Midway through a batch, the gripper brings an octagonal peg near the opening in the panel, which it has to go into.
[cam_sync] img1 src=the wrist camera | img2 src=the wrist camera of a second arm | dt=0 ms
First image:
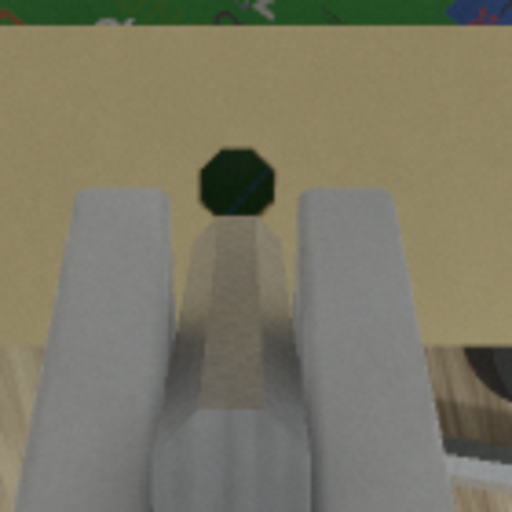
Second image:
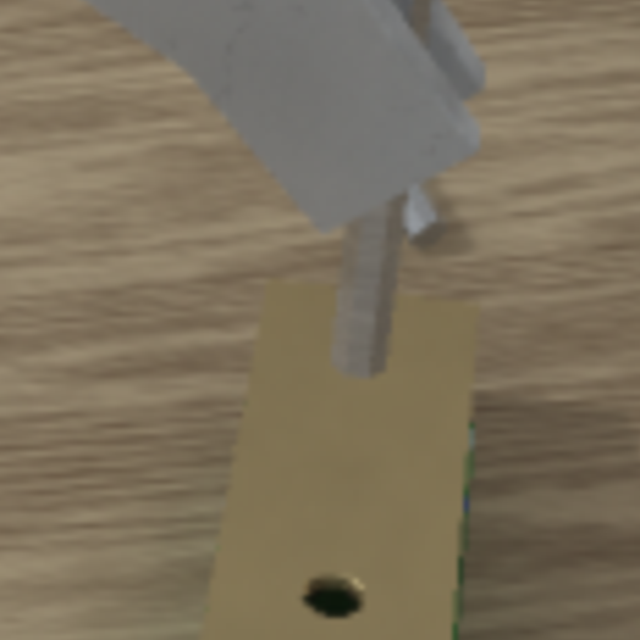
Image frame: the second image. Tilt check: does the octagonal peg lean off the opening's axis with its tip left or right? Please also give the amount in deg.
0°
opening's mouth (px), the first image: (236, 186)
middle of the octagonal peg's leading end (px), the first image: (237, 257)
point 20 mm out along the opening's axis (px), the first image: (237, 215)
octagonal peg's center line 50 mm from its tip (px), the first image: (232, 450)
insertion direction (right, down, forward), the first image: [0.00, -0.16, 0.99]
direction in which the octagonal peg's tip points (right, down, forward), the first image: [0.01, -0.16, 0.99]
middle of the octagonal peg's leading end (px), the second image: (359, 359)
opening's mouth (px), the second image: (333, 595)
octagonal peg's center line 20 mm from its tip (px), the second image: (374, 222)
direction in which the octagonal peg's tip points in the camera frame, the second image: [-0.07, 0.66, 0.75]
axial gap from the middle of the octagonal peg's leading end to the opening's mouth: 40 mm
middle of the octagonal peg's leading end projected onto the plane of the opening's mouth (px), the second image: (332, 595)
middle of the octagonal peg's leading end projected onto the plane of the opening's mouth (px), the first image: (236, 188)
